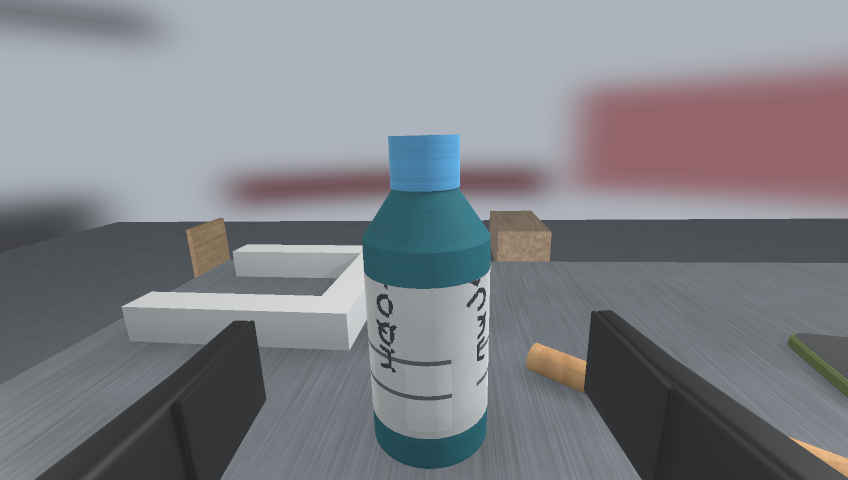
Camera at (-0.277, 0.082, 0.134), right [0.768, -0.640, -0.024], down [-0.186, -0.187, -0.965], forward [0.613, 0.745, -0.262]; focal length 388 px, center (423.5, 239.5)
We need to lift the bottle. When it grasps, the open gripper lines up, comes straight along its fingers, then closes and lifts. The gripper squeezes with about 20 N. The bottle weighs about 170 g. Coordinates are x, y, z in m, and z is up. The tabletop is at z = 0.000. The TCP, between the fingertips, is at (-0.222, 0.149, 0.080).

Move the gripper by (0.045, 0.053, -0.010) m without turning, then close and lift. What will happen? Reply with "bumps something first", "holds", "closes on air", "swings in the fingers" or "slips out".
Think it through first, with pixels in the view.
Open fingertips: (332, 289) and (522, 284)
Their height above the table: 0.071 m
Way in: clear.
The fingers overlap it by 0.026 m from their tips.
Width at the pads: 0.052 m
Once gripped, the pads press on it head-on.
Weight: about 170 g
Center of mass: (428, 316)
The pads can hold that.
Answer: holds
